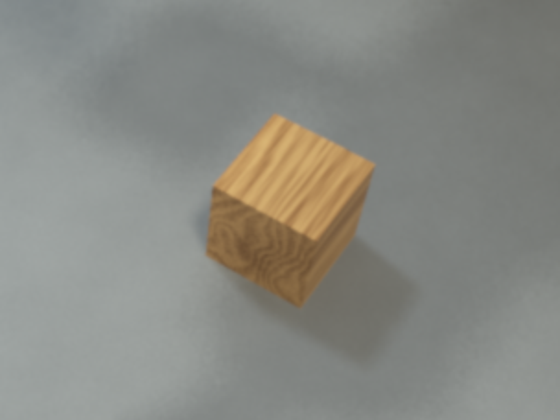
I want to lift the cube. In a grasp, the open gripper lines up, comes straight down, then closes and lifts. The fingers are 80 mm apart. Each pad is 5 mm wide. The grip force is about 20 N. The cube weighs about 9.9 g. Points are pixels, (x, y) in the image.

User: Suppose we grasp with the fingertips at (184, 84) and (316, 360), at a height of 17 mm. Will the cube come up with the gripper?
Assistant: No.
